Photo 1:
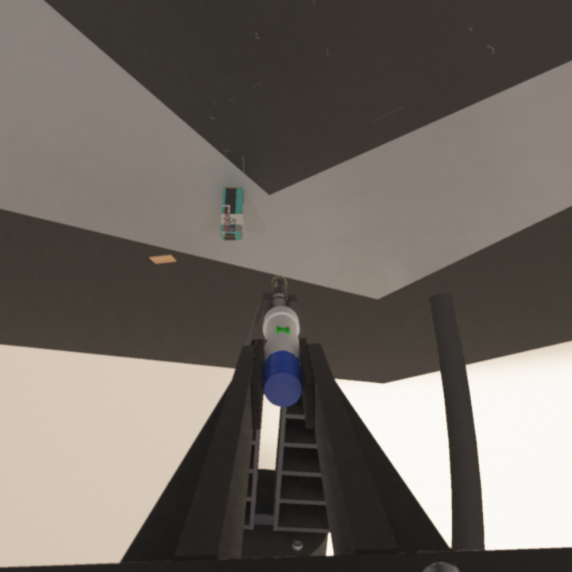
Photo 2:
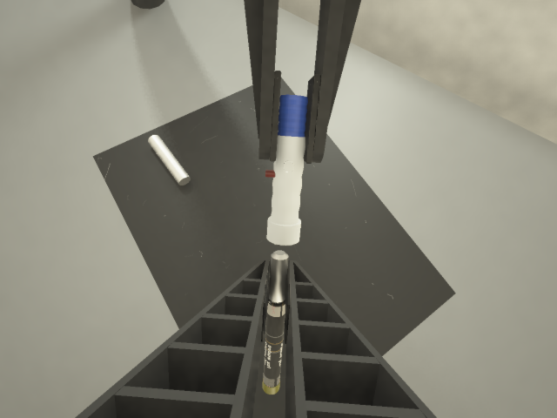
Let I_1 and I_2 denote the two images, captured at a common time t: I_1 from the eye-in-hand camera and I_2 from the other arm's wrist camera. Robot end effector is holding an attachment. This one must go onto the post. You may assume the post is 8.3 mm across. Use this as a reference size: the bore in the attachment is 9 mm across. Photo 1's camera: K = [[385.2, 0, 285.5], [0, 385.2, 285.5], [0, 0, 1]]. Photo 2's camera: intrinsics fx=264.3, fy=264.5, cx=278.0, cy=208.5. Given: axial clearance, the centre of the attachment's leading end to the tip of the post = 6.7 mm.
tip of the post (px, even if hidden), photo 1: (278, 319)
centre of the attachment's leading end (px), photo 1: (281, 322)
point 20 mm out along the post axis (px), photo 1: (278, 334)
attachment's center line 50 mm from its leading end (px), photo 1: (282, 372)
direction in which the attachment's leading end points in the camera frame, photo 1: [-0.02, -0.22, 0.98]
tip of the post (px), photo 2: (280, 252)
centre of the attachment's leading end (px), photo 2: (283, 238)
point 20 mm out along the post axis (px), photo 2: (282, 212)
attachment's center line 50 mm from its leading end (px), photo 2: (291, 126)
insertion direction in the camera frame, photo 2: [-0.06, 0.96, 0.29]
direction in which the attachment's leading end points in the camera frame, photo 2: [-0.07, 0.95, 0.29]
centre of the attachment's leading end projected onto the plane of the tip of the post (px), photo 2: (282, 251)
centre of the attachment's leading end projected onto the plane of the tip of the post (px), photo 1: (281, 317)
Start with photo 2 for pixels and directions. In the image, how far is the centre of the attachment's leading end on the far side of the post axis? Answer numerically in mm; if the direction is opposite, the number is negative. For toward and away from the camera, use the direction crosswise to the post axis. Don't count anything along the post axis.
+1.0
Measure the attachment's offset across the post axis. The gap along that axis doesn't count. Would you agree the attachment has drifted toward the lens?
No
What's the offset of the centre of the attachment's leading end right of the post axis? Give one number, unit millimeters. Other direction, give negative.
+1.0
